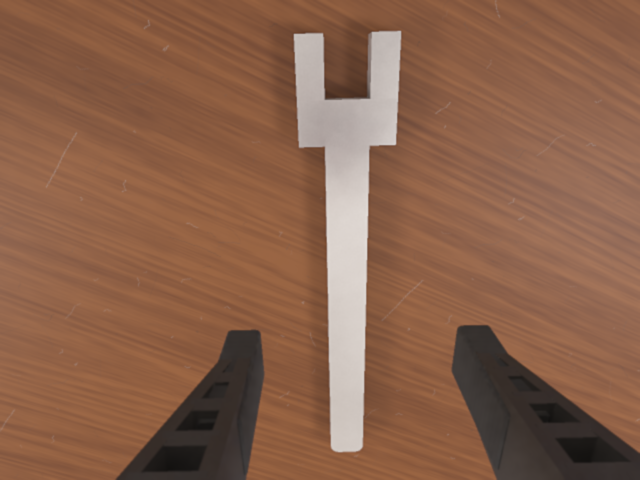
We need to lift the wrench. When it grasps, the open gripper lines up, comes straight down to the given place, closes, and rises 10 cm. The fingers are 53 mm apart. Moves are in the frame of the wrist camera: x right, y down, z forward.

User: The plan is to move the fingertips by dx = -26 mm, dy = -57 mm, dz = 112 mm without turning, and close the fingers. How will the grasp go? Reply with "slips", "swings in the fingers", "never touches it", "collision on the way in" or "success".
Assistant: collision on the way in
